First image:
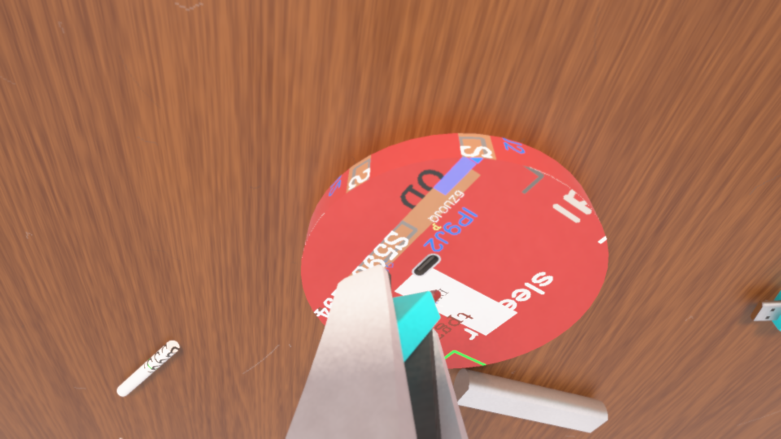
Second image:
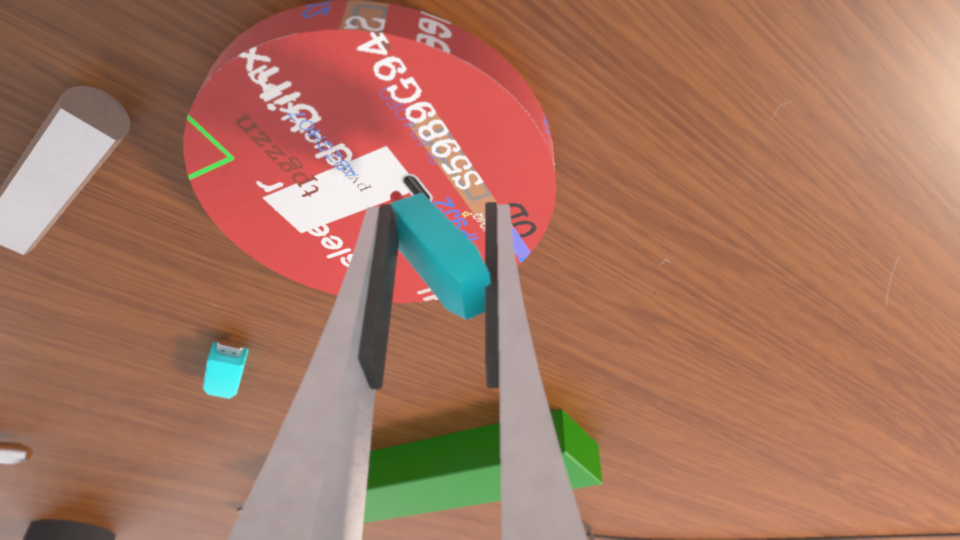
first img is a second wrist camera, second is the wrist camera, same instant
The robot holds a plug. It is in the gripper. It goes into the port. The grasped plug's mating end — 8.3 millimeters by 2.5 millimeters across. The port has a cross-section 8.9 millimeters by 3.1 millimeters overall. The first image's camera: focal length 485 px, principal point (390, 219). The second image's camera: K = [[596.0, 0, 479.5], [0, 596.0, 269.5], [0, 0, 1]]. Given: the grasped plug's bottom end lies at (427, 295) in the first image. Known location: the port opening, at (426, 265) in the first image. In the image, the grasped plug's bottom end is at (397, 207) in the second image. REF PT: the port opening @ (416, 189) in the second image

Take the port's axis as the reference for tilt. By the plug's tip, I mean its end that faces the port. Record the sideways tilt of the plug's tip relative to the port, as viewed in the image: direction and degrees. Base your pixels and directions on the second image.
Left, 26°

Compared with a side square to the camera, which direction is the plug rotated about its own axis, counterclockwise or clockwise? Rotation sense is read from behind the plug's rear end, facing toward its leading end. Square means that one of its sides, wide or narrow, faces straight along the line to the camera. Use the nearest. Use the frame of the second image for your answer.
clockwise

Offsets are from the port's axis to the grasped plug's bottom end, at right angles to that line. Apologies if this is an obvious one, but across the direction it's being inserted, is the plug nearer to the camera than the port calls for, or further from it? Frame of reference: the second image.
nearer

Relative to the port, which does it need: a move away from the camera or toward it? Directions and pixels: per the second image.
away

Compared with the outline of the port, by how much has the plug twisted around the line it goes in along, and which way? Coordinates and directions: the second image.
Clockwise, 25°.

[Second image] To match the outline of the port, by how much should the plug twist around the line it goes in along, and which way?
Anticlockwise, 25°.

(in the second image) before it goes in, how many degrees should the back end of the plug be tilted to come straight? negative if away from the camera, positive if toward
-23°

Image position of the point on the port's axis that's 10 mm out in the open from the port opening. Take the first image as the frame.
(427, 293)

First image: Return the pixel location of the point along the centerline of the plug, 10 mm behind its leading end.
(411, 312)

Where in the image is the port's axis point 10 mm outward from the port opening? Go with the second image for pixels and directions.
(412, 221)

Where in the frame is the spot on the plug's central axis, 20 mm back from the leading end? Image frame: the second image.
(436, 250)

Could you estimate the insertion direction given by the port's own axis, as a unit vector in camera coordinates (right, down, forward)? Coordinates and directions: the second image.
[0.02, -0.78, 0.62]

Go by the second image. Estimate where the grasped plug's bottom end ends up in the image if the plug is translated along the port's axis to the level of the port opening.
(400, 184)

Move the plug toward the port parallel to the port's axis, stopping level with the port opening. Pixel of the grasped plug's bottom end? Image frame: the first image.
(426, 275)

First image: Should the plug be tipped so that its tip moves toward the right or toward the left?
Its tip should move toward the left.

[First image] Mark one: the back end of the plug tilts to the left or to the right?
left
